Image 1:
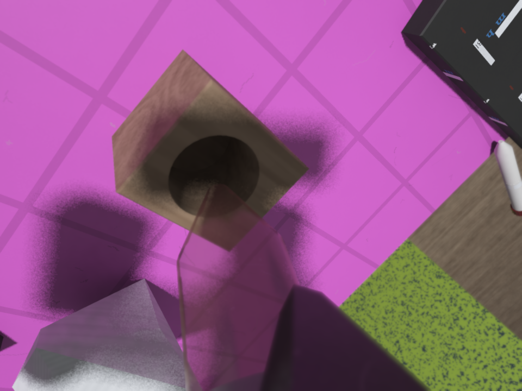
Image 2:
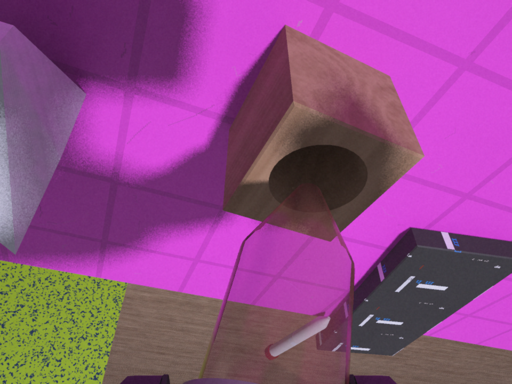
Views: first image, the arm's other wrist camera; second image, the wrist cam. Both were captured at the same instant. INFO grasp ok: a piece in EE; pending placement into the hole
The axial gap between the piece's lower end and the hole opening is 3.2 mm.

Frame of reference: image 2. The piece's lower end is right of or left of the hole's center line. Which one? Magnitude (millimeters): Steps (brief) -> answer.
Tip at (308, 191), hole at (317, 181)
Gap along the axis ≈ 3.2 mm
Pushed straight in, it lands at (307, 183)
Its miss has a component of 9.9 px left
Scale that way ≈ 3.63 px/mm
Offset = 9.9 / 3.63 = 2.7 mm
Answer: left, 2.7 mm
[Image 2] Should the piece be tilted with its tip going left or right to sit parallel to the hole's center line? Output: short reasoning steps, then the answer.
Tip at (308, 191)
30 mm back along its center line: (291, 287)
If it were straight, that would be at (321, 293)
The difference has a component of 28.5 px left
At about 4.59 px/mm, that's 28.5 / 4.59 = 6.2 mm
Its rear end leans asin(6.2 / 30) = 12° that way, so its tip points right
Answer: left
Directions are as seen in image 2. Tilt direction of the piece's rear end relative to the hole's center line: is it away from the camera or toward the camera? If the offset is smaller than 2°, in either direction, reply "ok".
toward
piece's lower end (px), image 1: (218, 192)
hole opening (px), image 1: (215, 178)
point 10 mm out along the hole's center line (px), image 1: (225, 196)
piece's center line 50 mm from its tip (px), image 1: (256, 370)
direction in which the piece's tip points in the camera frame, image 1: [-0.23, -0.69, 0.69]
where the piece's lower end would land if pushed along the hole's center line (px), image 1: (215, 187)
